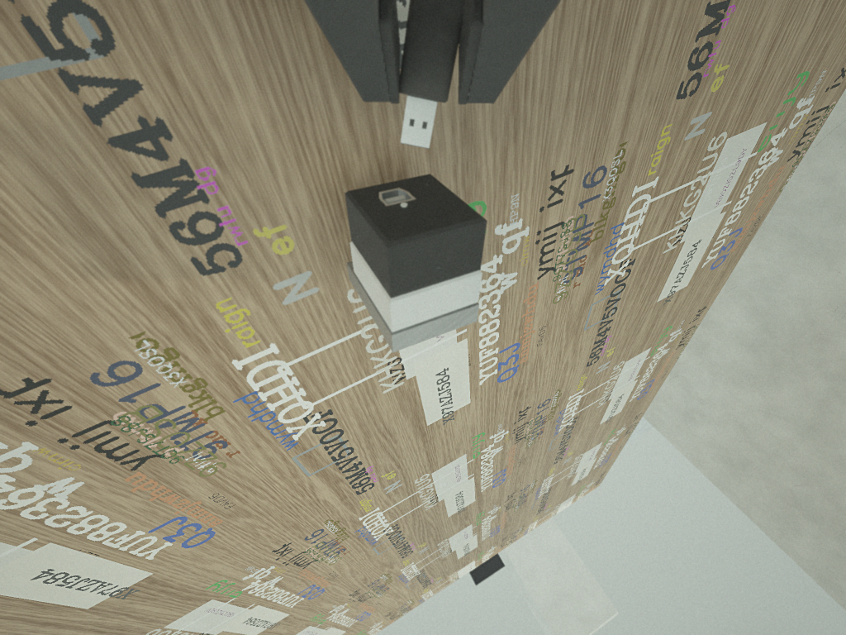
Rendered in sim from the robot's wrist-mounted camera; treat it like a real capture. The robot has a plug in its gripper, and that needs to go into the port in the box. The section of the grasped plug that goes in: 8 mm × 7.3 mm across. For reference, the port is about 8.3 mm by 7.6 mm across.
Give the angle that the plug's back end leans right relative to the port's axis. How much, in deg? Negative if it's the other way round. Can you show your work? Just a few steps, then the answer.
Tip at (414, 144)
30 mm back along its center line: (435, 14)
If it were straight, that would be at (413, 11)
The difference has a component of 23.2 px right
At about 4.16 px/mm, that's 23.2 / 4.16 = 5.6 mm
Its back end leans asin(5.6 / 30) = 11° that way, so its tip points left
Answer: +11
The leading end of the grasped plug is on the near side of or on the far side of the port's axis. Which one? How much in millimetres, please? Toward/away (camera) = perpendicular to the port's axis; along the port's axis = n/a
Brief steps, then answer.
Tip at (414, 144), port at (395, 196)
Gap along the axis ≈ 15.2 mm
Pushed straight in, it lands at (415, 194)
Its miss has a component of 1.9 px to the far side
Scale that way ≈ 1.48 px/mm
Offset = 1.9 / 1.48 = 1.3 mm
Answer: 1.3 mm to the far side
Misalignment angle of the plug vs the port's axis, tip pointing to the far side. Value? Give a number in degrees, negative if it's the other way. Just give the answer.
-11
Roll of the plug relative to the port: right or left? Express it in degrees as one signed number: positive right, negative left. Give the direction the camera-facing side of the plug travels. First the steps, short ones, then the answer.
Across its tip, its midline runs from (401, 141) to (428, 146)
Matched to the port, that would run from (402, 142) to (426, 145)
So it's rolled about 28° left
Answer: -28
